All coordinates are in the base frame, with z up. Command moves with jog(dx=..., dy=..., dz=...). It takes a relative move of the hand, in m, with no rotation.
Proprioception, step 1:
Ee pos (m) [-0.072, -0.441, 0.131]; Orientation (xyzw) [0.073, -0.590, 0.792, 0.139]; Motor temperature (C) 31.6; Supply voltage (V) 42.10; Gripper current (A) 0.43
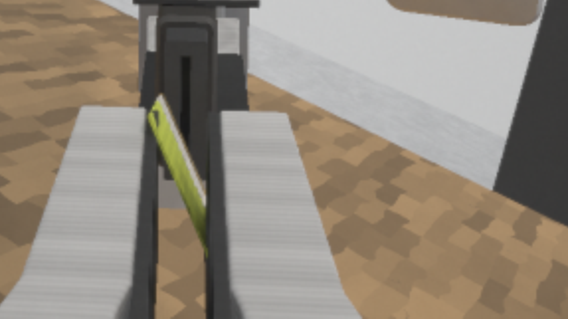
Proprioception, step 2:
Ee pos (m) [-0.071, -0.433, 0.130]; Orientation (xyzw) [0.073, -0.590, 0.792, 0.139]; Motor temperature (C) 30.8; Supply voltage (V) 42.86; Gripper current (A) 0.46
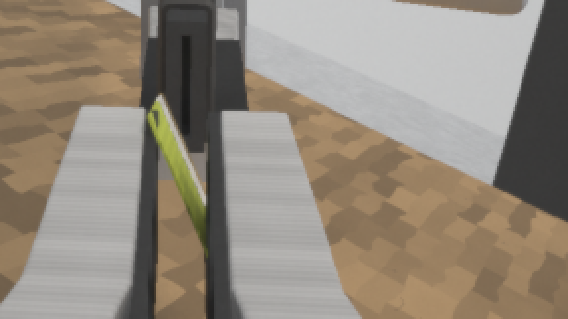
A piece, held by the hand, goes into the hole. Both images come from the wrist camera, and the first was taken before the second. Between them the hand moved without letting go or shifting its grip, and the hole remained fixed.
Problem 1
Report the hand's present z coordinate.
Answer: 0.130
